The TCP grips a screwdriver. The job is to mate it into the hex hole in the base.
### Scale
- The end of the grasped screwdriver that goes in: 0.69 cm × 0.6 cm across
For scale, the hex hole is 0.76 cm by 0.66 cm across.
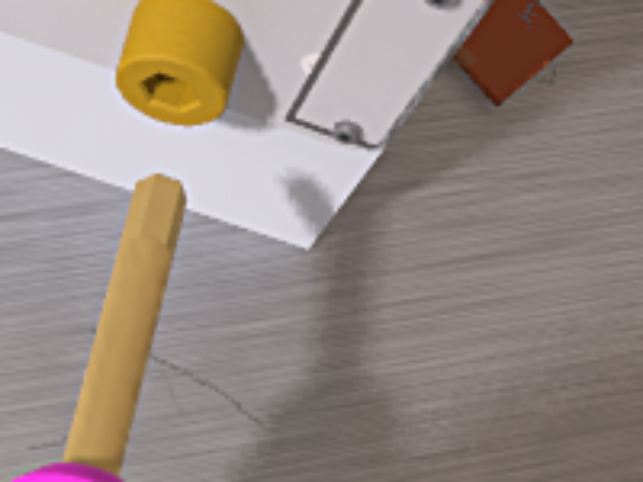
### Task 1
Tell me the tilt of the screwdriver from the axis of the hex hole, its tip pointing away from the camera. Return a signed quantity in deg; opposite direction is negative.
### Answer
9
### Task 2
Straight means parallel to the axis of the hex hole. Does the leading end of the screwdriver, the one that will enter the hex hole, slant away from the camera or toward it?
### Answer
away
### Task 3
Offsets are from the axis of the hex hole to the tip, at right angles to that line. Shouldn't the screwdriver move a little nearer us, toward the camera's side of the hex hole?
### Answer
No
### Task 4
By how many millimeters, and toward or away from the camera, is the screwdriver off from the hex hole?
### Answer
1 mm toward the camera.
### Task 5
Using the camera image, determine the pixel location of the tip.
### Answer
[162, 188]
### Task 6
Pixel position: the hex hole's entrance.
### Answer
[169, 93]
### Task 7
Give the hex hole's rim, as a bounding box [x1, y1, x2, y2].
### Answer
[142, 76, 196, 110]
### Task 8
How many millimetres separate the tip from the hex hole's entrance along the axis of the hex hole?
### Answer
13 mm
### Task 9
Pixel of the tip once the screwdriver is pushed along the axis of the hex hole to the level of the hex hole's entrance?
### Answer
[189, 94]
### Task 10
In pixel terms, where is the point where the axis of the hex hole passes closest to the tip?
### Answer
[142, 187]
